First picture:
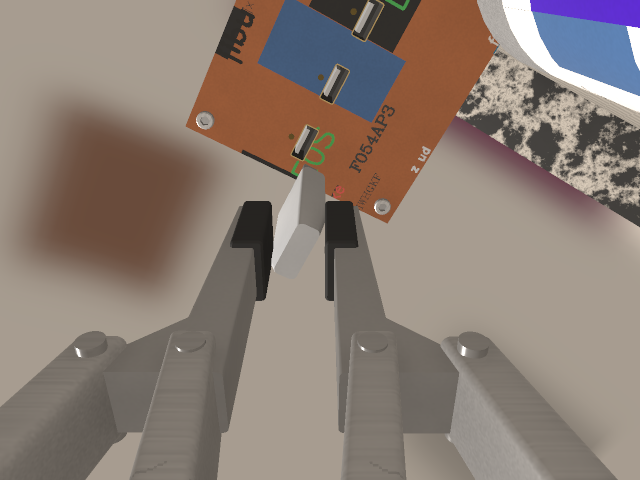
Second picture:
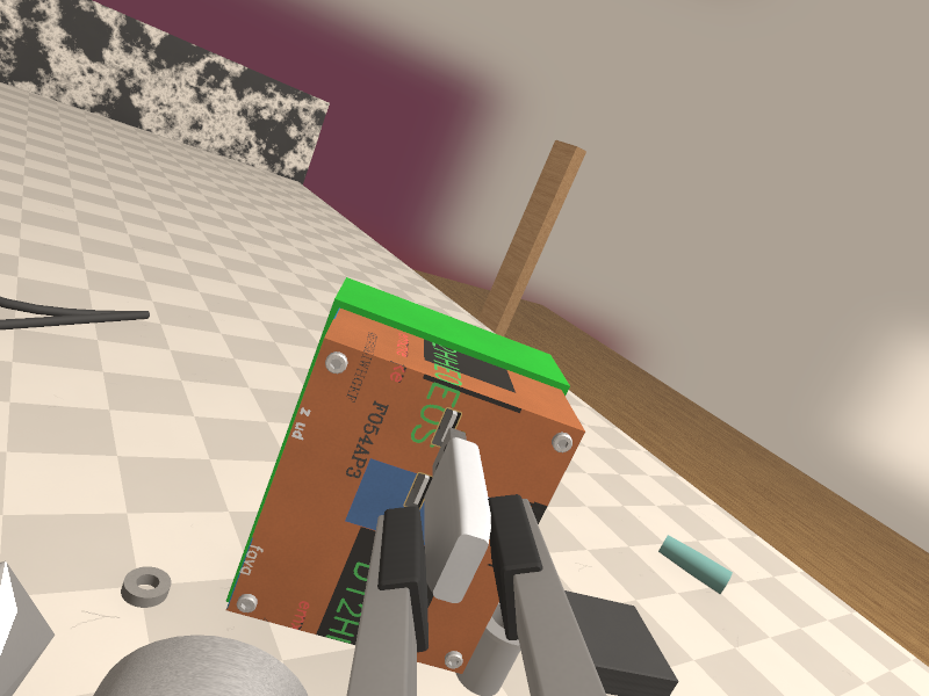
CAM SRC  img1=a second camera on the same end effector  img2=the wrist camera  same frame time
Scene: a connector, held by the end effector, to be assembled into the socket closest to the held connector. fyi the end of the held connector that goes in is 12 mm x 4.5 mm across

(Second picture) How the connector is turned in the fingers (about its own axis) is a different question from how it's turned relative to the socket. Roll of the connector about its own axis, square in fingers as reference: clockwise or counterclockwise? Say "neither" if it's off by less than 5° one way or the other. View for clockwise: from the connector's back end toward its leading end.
Clockwise
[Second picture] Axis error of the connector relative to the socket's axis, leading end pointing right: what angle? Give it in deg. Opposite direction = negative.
0
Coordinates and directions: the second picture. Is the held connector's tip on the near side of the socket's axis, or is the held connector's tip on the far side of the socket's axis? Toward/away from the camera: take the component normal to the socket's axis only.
Near side
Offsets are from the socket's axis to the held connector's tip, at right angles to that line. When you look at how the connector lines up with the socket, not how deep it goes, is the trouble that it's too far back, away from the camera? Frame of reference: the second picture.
No
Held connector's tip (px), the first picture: (302, 182)
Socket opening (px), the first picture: (304, 143)
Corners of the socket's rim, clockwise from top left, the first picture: (306, 124), (318, 130), (302, 160), (291, 154)
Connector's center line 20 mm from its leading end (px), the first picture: (300, 207)
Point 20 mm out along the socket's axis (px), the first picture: (302, 160)
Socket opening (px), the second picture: (446, 428)
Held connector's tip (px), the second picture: (448, 449)
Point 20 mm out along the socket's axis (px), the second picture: (449, 460)
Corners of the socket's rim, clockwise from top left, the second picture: (446, 408), (461, 413), (446, 448), (431, 443)
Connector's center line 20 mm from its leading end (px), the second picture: (452, 490)
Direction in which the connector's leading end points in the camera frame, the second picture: [-0.07, -0.31, 0.95]
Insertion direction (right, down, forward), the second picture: [-0.07, -0.31, 0.95]
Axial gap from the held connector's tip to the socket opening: 24.6 mm
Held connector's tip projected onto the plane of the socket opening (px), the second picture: (445, 410)
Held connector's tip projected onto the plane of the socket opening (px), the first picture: (304, 158)
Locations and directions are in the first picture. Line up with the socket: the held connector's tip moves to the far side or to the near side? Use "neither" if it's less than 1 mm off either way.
Near side
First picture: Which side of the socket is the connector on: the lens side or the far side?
the far side
